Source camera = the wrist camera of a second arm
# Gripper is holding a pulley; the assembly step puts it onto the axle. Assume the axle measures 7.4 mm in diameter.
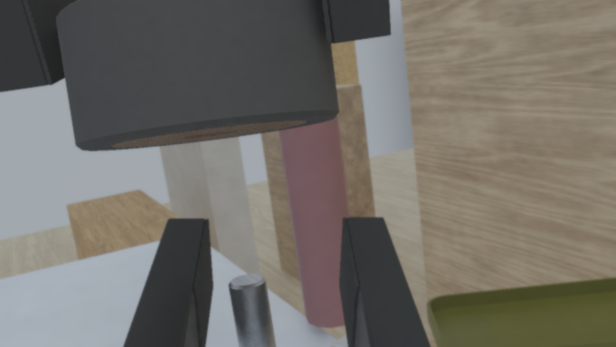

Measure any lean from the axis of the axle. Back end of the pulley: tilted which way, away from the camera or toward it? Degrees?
Away from the camera, 9°
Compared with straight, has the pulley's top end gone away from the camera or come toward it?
Away
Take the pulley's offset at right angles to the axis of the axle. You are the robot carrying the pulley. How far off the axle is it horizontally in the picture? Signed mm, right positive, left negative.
-2.1 mm
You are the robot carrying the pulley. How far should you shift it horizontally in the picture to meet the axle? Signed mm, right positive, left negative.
+2.1 mm
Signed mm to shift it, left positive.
-2.1 mm
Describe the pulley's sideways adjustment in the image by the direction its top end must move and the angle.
Left, 2°
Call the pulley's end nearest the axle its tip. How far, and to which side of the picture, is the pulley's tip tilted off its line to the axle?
2° to the left
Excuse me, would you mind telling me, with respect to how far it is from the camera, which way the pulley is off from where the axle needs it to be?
Too near the camera
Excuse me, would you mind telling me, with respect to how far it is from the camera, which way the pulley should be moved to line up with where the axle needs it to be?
Farther from the camera
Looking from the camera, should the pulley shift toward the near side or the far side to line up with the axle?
Far side
